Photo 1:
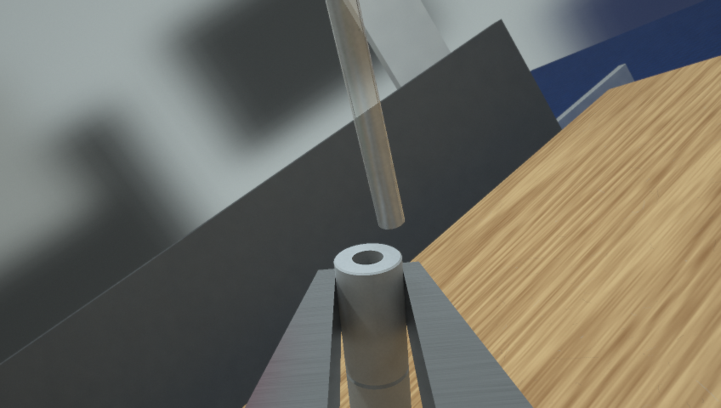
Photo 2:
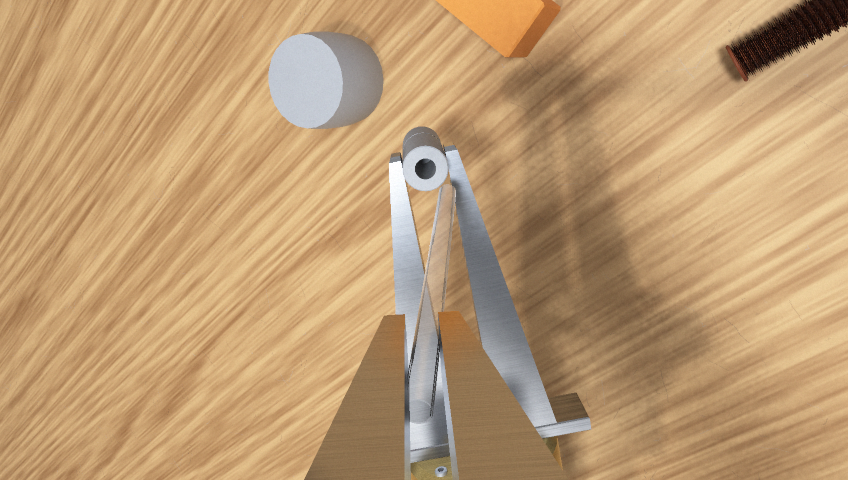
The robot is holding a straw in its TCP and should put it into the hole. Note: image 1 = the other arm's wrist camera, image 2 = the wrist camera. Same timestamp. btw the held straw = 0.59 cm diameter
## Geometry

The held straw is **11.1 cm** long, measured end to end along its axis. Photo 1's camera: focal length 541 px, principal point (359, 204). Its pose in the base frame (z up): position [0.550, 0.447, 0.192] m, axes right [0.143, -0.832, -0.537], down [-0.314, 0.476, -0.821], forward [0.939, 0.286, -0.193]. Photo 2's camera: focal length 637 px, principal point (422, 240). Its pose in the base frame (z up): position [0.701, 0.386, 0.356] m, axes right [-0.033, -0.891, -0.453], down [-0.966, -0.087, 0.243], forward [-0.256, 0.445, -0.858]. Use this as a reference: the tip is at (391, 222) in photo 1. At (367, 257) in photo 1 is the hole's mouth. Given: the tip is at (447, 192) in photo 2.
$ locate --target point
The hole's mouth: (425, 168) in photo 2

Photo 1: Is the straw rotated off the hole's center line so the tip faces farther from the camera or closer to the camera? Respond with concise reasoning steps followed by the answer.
If it were straight, the straw would be seen about 67° from end-on
It's seen about 60° from end-on
Its tail end leans 67 - 60 = 7° closer to the camera, so its tip points farther from the camera
=> Farther
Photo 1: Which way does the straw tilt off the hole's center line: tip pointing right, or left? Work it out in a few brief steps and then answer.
Tip at (391, 222)
30 mm back along its center line: (362, 91)
If it were straight, that would be at (382, 84)
The difference has a component of 20.4 px left
At about 5.07 px/mm, that's 20.4 / 5.07 = 4.0 mm
Its tail end leans asin(4.0 / 30) = 8° that way, so its tip points right
=> Right
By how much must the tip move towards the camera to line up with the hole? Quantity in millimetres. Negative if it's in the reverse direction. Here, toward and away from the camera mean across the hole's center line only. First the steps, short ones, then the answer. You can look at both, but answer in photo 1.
Tip at (391, 222), hole at (367, 257)
Gap along the axis ≈ 11.6 mm
Pushed straight in, it lands at (394, 269)
Its miss has a component of 13.5 px closer to the camera
Scale that way ≈ 1.96 px/mm
Offset = 13.5 / 1.96 = 6.9 mm
=> -6.9
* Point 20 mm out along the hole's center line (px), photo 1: (360, 178)
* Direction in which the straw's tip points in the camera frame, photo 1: [0.22, 0.86, 0.45]
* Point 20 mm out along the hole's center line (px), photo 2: (427, 181)
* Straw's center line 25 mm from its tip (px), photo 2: (443, 222)
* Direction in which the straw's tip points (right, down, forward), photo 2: [0.09, -0.43, 0.90]
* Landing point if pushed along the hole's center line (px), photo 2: (445, 184)
